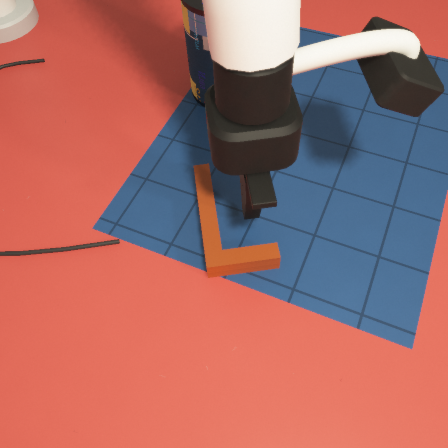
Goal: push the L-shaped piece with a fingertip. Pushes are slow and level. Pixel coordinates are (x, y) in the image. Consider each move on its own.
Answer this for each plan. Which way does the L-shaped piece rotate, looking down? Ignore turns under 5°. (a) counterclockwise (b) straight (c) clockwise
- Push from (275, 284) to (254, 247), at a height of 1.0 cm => a
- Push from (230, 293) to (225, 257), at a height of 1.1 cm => b
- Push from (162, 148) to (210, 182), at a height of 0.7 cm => c
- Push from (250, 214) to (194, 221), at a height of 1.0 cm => a
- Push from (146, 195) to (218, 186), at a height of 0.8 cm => c
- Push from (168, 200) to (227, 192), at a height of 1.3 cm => c
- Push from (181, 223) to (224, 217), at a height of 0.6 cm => c
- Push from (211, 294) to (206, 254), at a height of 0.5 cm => c
